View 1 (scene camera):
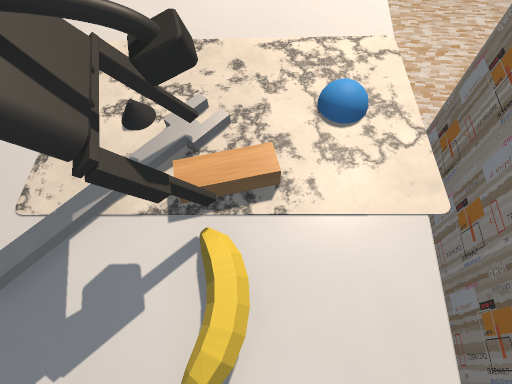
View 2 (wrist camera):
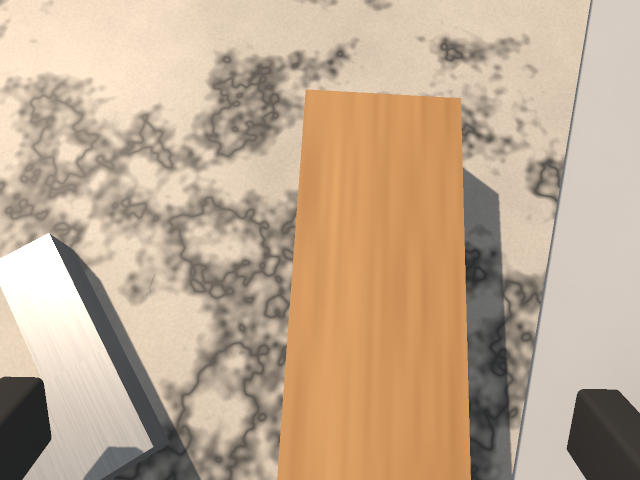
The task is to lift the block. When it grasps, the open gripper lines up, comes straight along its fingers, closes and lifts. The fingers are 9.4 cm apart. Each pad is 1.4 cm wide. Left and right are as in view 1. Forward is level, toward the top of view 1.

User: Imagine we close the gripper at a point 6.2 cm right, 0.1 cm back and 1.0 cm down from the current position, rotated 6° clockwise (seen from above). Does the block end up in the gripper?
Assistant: Yes
